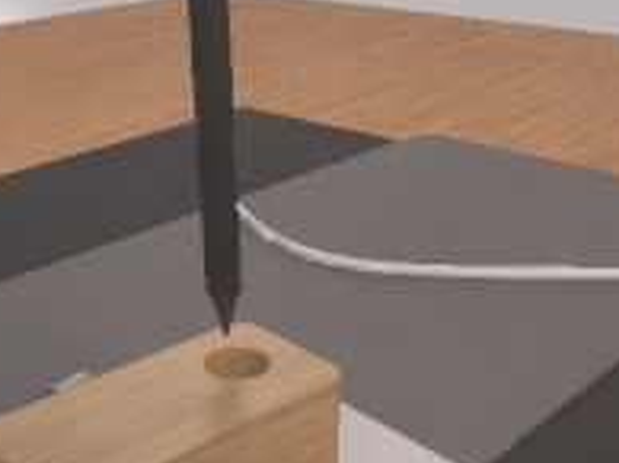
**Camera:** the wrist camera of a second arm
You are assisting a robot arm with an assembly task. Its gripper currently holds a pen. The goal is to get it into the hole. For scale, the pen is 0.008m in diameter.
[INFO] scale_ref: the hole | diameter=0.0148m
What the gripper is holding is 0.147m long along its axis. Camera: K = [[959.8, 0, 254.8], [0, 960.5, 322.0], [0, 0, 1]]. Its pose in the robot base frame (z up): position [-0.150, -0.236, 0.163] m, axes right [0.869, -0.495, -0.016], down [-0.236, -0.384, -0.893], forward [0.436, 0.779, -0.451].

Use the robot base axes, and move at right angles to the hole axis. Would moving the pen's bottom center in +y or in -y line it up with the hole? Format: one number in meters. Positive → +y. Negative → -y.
-0.0044

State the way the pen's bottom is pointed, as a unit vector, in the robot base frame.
[0.01, -0.02, -1.00]

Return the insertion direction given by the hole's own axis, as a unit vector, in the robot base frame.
[0.00, 0.00, -1.00]

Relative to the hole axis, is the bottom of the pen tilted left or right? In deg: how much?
1° right

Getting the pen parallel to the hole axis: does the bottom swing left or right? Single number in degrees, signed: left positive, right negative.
1

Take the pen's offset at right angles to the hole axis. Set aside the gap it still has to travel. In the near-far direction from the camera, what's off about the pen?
It's too far from the camera.

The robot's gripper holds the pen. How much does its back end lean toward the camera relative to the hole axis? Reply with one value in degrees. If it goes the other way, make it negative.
-1
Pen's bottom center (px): (226, 336)
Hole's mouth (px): (236, 361)
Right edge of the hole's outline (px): (269, 360)
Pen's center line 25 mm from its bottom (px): (220, 232)
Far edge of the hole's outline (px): (236, 346)
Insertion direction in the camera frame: [0.02, 0.89, 0.45]
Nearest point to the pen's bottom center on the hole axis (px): (236, 344)
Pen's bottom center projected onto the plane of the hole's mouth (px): (227, 353)
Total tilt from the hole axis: 1°
